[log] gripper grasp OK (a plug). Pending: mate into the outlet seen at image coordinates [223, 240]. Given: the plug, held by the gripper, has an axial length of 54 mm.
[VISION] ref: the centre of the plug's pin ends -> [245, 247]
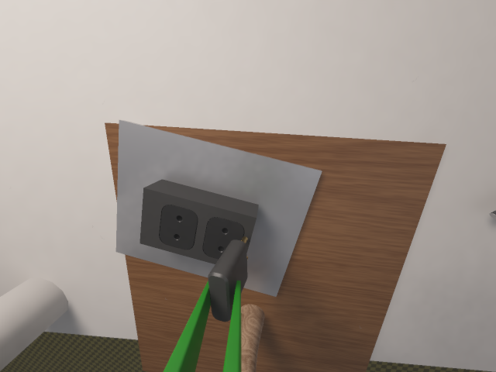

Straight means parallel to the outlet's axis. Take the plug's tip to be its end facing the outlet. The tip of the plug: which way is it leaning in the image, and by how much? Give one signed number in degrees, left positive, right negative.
-10°
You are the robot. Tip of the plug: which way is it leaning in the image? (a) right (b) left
a
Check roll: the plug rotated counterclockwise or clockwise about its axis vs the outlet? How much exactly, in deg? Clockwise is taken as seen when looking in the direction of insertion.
counterclockwise, 14 degrees
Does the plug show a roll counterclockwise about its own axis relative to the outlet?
yes
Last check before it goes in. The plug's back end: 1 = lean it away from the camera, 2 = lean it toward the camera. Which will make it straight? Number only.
2
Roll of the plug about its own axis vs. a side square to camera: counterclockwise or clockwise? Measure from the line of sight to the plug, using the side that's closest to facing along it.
counterclockwise
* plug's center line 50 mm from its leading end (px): [221, 295]
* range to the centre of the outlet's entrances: 17.7 cm
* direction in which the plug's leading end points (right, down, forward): [0.30, -0.30, 0.91]
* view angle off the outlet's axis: 35 degrees
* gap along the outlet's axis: 2.4 mm
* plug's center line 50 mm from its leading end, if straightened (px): [235, 296]
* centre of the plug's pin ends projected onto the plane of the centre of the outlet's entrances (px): [246, 246]
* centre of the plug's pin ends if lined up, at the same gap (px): [222, 241]
